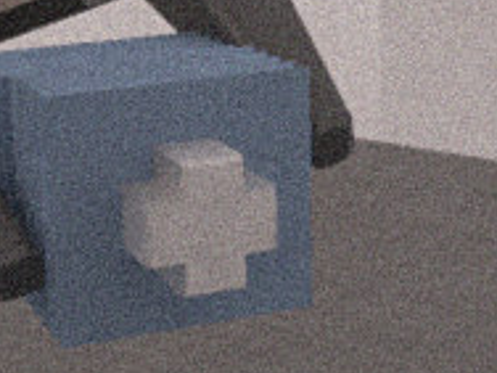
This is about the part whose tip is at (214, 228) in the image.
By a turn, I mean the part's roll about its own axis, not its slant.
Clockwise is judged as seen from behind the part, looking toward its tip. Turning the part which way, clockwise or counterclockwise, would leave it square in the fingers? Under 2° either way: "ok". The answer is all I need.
Clockwise
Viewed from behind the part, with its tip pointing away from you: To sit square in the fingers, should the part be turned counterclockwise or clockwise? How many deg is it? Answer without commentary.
Clockwise, 15°
